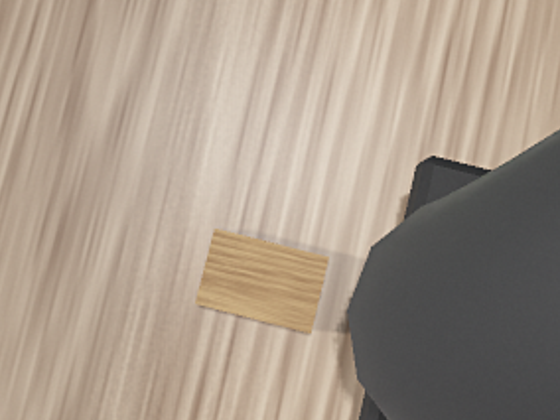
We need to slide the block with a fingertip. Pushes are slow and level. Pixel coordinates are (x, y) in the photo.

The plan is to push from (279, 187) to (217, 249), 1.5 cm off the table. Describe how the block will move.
It slides, and turns counterclockwise by about 30° (seen from above).
